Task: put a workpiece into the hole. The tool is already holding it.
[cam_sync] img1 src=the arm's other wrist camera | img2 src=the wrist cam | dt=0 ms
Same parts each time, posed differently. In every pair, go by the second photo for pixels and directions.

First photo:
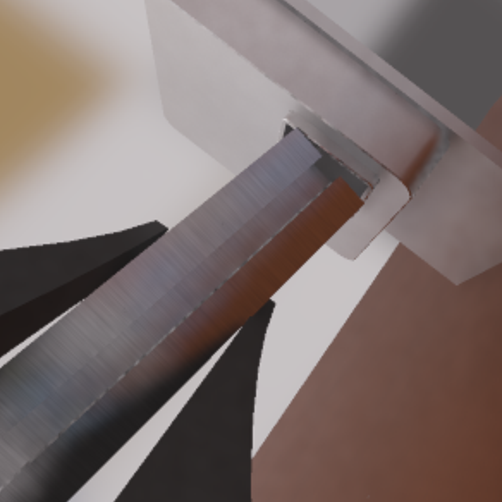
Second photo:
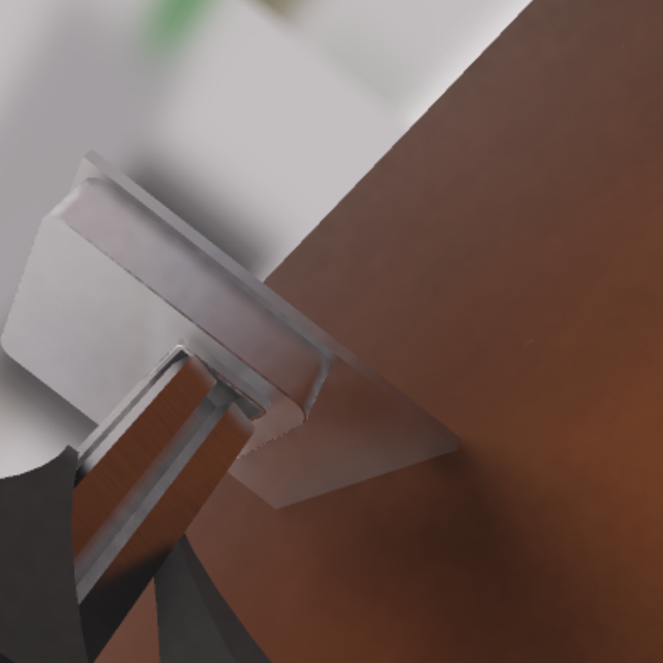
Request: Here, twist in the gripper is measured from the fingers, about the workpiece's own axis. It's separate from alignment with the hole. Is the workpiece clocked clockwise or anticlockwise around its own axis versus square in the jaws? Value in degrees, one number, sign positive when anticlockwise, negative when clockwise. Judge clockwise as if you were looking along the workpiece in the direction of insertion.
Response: -9
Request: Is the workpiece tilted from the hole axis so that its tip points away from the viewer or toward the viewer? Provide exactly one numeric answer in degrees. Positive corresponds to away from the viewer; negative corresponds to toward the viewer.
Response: 3
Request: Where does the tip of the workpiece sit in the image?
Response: (195, 402)
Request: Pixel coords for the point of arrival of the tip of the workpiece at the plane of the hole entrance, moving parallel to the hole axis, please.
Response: (198, 398)
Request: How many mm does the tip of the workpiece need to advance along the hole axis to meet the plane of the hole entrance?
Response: 2 mm

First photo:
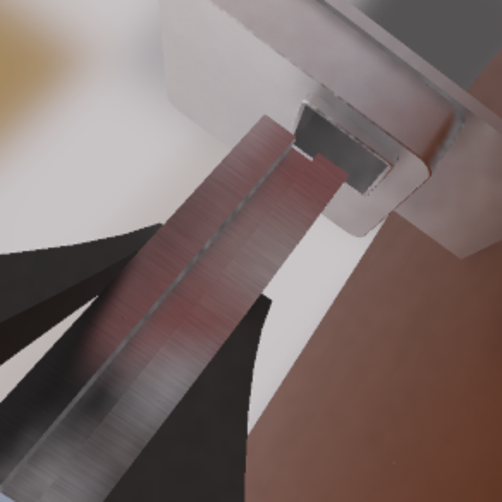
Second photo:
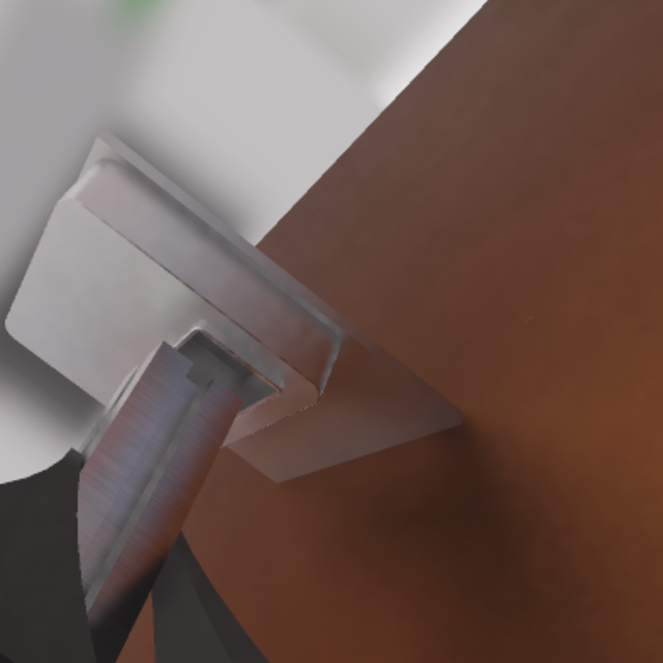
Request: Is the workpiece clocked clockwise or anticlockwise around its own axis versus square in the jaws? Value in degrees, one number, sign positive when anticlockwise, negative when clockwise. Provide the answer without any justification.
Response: 0
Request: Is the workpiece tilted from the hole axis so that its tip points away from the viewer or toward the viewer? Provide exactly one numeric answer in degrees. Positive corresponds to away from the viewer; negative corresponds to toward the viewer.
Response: 0
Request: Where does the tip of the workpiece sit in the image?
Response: (181, 387)
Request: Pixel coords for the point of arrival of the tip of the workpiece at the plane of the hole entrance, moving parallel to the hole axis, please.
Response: (193, 366)
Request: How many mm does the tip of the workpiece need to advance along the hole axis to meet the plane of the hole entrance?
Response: 9 mm

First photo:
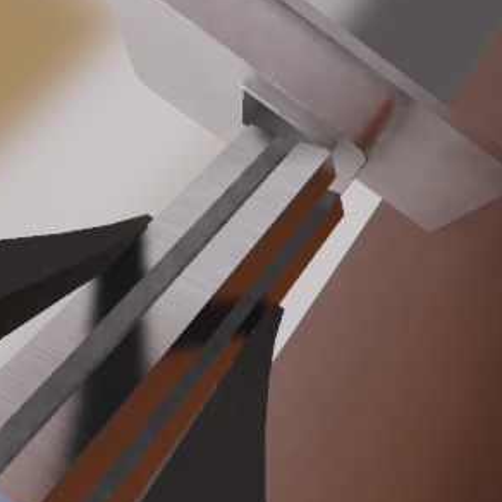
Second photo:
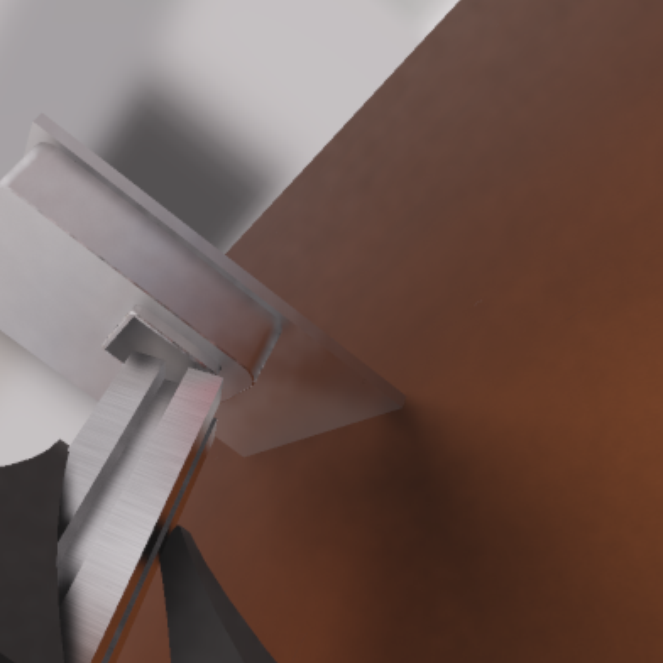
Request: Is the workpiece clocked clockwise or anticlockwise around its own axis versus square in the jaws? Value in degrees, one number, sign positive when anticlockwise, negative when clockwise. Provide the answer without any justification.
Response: 30
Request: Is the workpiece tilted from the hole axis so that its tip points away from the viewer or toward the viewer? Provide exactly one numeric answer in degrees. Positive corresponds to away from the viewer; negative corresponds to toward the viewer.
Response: 14
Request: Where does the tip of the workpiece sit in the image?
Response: (174, 396)
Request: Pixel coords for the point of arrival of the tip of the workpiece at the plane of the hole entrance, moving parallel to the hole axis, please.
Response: (183, 381)
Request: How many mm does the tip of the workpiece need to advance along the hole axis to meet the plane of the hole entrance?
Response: 6 mm

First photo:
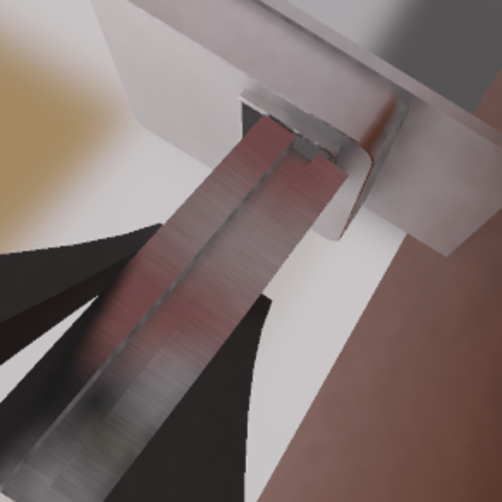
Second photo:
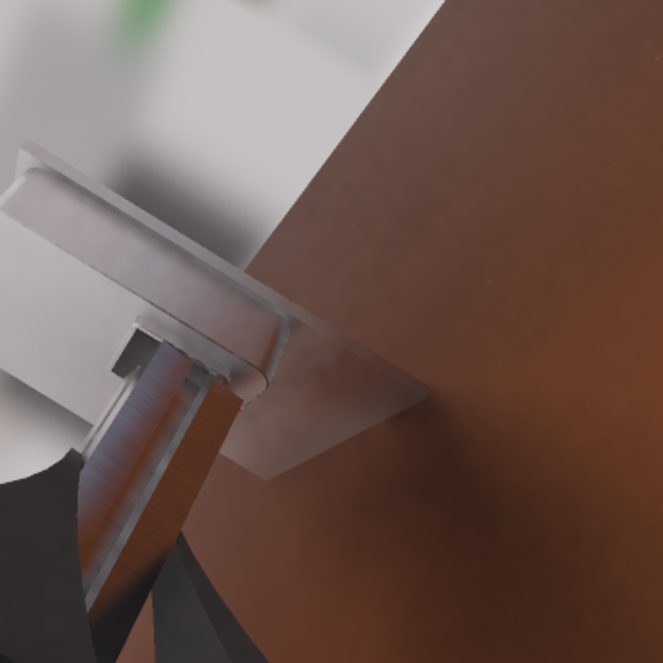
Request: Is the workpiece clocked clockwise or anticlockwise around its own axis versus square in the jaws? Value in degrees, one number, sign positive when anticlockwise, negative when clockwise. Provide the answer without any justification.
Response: 0
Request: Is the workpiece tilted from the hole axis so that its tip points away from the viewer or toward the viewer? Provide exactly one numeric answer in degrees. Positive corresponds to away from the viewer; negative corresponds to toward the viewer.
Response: 0
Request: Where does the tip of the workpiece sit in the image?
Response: (181, 387)
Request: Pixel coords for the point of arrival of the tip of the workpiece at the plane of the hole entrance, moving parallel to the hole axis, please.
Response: (182, 384)
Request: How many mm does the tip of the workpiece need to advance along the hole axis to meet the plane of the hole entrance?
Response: 1 mm

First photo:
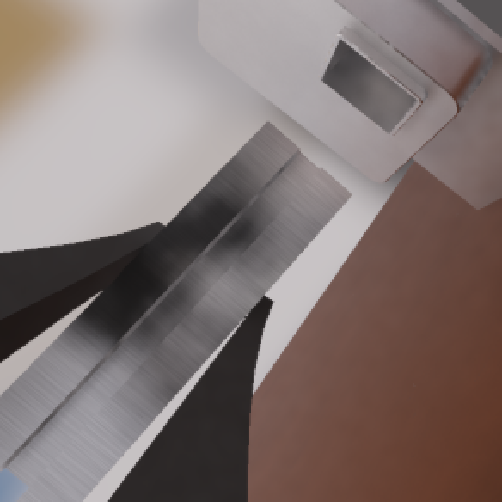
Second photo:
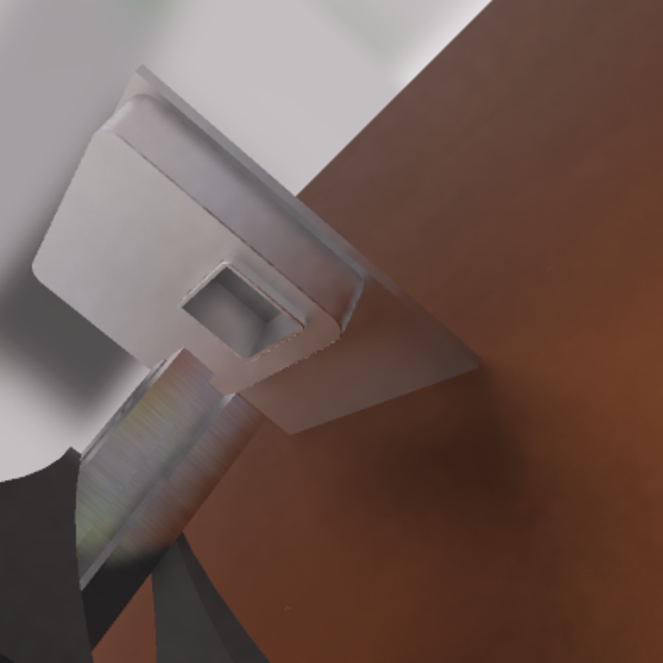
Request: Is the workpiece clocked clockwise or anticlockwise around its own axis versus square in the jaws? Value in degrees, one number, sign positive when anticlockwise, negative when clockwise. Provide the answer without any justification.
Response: 1
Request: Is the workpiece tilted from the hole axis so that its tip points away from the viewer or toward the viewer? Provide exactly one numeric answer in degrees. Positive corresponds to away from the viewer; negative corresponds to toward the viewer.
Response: -14
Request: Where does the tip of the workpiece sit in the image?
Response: (206, 389)
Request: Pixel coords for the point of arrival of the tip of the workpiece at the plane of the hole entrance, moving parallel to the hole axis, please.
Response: (251, 314)
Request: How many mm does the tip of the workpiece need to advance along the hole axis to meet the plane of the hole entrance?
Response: 34 mm
